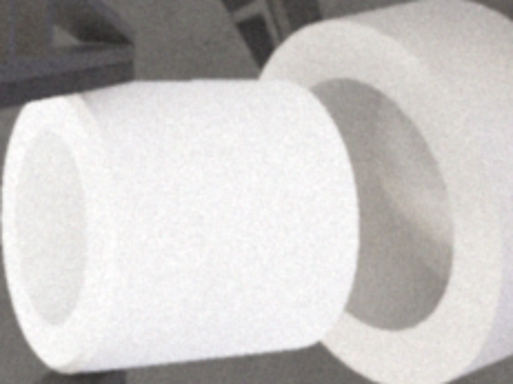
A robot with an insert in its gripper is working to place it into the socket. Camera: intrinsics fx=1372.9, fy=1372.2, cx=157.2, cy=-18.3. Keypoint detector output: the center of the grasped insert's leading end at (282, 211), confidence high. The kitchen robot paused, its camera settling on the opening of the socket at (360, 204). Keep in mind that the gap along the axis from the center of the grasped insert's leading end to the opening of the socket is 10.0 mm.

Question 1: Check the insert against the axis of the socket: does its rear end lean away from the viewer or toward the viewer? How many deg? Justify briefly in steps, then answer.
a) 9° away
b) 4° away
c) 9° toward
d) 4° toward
If it were straight, the insert would be seen about 55° from end-on
It's seen about 59° from end-on
Its rear end leans 59 - 55 = 4° away from the viewer, so its leading end points toward the viewer
Answer: b
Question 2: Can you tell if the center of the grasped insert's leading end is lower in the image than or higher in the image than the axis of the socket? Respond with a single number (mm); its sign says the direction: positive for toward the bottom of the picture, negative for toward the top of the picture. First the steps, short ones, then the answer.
Leading end at (282, 211), socket at (360, 204)
Gap along the axis ≈ 10.0 mm
Pushed straight in, it lands at (349, 191)
Its miss has a component of 15.7 px toward the top of the picture
Scale that way ≈ 8.82 px/mm
Offset = 15.7 / 8.82 = 1.8 mm
Answer: -1.8
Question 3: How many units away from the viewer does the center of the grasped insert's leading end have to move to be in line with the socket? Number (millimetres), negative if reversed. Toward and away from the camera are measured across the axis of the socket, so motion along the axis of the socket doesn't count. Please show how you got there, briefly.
Leading end at (282, 211), socket at (360, 204)
Gap along the axis ≈ 10.0 mm
Pushed straight in, it lands at (349, 191)
Its miss has a component of 6.2 px away from the viewer
Scale that way ≈ 5.36 px/mm
Offset = 6.2 / 5.36 = 1.2 mm
Answer: -1.2
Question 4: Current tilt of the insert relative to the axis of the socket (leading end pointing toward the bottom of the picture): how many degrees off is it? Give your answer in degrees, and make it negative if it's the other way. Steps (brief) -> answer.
Leading end at (282, 211)
20 mm back along its center line: (120, 222)
If it were straight, that would be at (131, 258)
The difference has a component of 38.0 px toward the top of the picture
At about 9.68 px/mm, that's 38.0 / 9.68 = 3.9 mm
Its rear end leans asin(3.9 / 20) = 11° that way, so its leading end points toward the bottom of the picture
Answer: 11
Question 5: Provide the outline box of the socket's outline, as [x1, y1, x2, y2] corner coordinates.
[280, 78, 454, 331]
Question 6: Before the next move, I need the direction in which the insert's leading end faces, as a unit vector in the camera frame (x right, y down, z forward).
[0.89, 0.02, 0.45]
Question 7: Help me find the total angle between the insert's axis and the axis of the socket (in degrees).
12°
